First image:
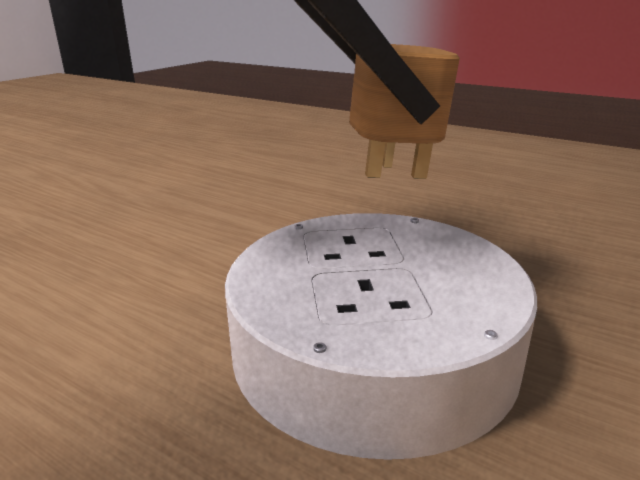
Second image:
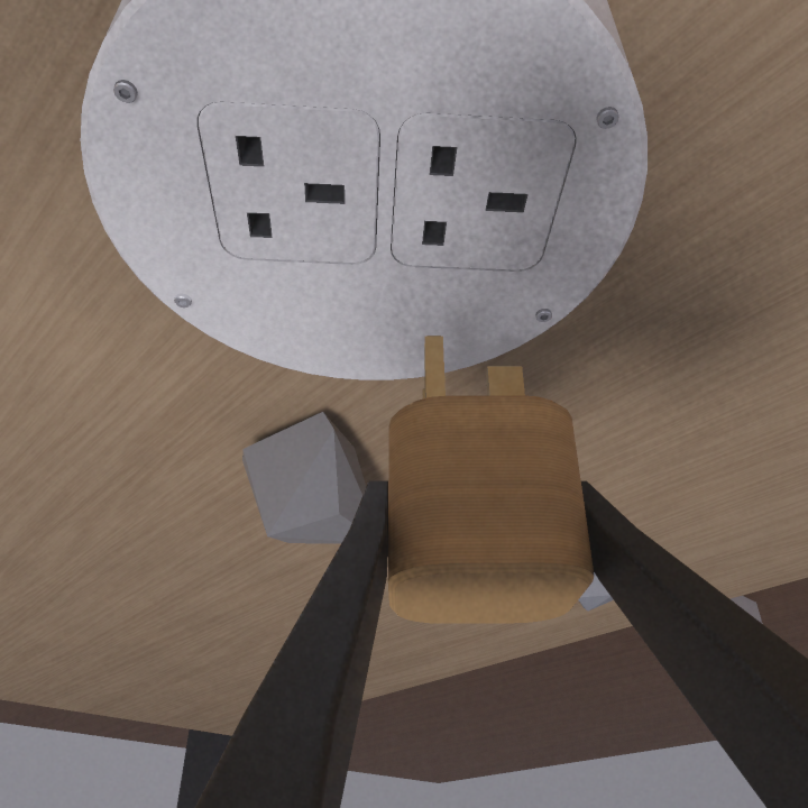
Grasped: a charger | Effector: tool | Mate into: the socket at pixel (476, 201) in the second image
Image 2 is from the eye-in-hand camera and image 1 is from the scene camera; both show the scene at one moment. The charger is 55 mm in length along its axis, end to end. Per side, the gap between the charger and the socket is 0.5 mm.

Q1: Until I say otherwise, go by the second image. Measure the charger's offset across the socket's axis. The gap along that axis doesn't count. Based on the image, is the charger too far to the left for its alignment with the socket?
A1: Yes
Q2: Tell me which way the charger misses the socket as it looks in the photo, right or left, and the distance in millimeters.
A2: Left, 4 millimeters
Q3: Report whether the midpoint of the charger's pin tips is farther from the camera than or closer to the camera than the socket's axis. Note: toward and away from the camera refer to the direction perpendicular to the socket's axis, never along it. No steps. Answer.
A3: Farther
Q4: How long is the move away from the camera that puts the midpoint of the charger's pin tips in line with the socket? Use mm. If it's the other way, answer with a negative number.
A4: -17
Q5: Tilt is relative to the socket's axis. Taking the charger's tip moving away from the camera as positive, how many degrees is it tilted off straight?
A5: -5.2°
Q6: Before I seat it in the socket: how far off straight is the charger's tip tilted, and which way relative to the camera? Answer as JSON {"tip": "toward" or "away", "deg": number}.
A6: {"tip": "toward", "deg": 5.2}
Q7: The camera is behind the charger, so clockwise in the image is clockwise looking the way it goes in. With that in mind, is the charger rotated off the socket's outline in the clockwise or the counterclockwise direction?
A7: It's rotated off in the counterclockwise direction.
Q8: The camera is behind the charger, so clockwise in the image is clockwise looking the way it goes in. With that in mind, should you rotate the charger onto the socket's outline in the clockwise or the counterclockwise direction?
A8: Rotate it in the clockwise direction.
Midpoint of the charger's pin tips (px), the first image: (389, 170)
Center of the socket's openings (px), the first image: (351, 246)
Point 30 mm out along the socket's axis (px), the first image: (352, 190)
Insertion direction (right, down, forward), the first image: [0.01, 0.90, 0.44]
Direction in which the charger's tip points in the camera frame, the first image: [-0.08, 0.90, 0.43]
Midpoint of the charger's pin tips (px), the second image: (471, 369)
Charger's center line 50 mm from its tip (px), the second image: (485, 578)
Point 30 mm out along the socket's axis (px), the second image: (484, 288)
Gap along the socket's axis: 40 mm
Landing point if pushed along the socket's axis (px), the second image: (463, 253)
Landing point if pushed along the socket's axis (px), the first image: (385, 245)
